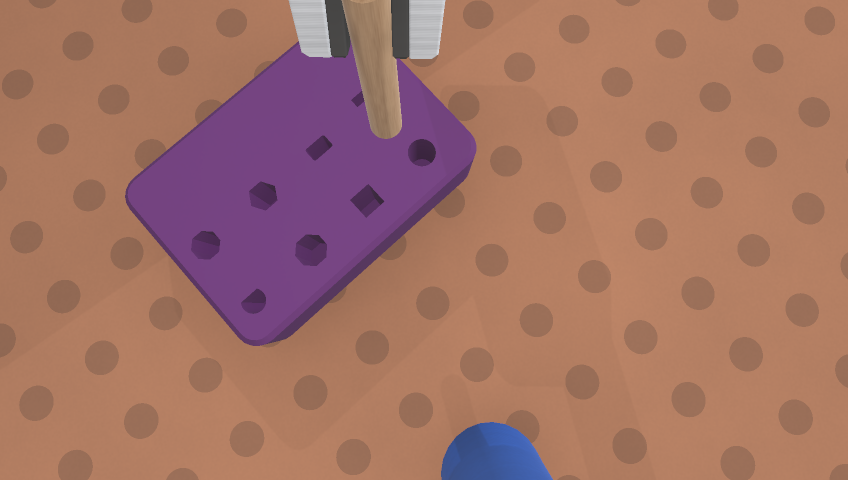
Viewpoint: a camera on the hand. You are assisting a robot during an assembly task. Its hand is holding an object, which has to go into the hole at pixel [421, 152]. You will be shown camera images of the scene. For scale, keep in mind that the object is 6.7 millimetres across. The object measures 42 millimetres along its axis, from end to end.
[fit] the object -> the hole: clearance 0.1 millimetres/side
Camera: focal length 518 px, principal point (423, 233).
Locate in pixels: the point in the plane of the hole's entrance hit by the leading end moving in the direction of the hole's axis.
(391, 152)
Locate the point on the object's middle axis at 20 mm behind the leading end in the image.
(377, 71)
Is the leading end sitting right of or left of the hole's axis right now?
Left
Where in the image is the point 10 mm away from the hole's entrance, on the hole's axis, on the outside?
(421, 139)
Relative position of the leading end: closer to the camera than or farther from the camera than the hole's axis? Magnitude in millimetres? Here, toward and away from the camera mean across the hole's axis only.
0.8 mm farther
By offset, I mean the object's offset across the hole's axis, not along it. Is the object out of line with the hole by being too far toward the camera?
No
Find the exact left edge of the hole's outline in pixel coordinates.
(407, 154)
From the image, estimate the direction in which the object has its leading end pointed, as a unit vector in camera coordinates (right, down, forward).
[0.00, 0.24, 0.97]
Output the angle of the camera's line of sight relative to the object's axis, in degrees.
26.2
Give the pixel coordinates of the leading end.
(386, 124)
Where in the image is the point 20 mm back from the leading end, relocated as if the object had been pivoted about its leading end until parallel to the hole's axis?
(377, 83)
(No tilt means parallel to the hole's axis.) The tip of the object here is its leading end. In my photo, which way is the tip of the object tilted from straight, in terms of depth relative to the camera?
Toward the camera
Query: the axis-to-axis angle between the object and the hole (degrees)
6.2
